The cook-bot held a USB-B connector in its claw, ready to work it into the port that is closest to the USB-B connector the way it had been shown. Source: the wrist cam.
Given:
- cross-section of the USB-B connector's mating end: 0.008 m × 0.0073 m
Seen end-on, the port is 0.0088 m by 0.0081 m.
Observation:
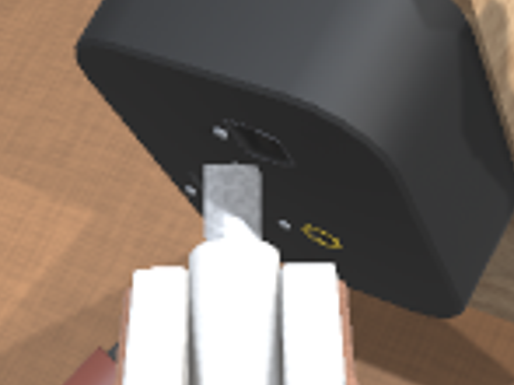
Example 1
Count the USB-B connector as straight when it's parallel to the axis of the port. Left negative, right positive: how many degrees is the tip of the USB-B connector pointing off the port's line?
-27°
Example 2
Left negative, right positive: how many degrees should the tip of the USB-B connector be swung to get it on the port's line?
27°
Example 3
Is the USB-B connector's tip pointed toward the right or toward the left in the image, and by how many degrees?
Toward the left, 27°
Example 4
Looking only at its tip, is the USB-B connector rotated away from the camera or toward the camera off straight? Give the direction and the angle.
Away from the camera, 14°
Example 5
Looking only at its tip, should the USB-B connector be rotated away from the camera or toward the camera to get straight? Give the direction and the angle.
Toward the camera, 14°
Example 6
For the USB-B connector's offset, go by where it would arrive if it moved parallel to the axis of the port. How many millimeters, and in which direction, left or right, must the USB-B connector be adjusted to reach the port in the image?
1 mm, right
